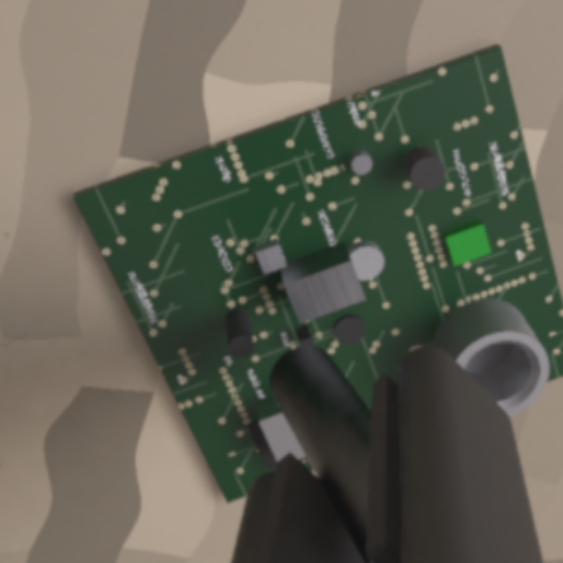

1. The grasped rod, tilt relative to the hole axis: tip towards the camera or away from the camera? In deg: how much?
5° away
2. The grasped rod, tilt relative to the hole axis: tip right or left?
left
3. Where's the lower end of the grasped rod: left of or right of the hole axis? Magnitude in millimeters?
29 mm left
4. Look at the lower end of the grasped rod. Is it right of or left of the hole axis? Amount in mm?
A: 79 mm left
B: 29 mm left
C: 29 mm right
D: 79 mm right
B
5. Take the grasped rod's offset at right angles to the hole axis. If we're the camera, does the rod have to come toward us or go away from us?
away from us
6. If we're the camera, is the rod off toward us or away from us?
toward us
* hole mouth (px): (499, 377)
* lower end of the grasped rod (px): (303, 377)
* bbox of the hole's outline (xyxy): [465, 346, 533, 406]
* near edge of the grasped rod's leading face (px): (290, 349)
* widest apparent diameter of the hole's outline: 71 px
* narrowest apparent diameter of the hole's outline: 56 px
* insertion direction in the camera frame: [-0.22, -0.43, 0.87]
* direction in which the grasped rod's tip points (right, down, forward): [-0.36, -0.29, 0.89]
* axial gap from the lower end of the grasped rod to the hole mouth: 3 mm
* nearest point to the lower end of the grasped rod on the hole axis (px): (505, 388)
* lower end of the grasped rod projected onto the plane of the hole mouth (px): (300, 365)
